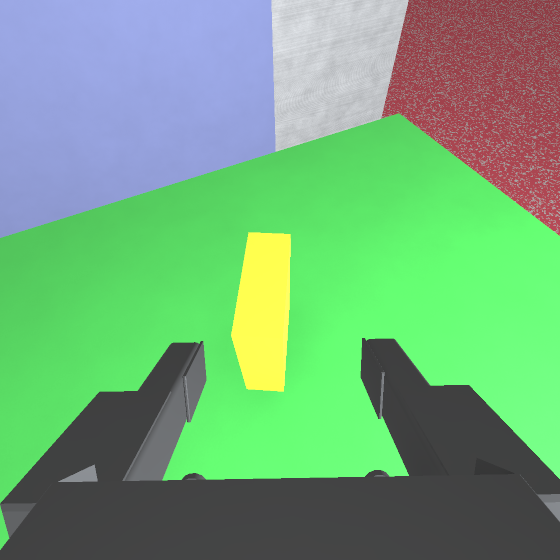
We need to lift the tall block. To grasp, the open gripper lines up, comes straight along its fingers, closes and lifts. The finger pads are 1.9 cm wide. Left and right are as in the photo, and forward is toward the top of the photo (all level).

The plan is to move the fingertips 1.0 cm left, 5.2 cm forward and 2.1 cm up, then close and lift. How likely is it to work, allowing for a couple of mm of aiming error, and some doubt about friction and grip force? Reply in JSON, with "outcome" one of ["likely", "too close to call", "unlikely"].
{"outcome": "likely"}

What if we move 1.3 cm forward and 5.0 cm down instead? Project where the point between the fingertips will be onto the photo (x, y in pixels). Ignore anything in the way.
(283, 372)

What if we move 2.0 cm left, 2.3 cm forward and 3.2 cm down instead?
(247, 342)

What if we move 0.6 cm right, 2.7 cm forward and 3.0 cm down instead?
(294, 335)

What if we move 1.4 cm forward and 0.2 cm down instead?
(282, 332)
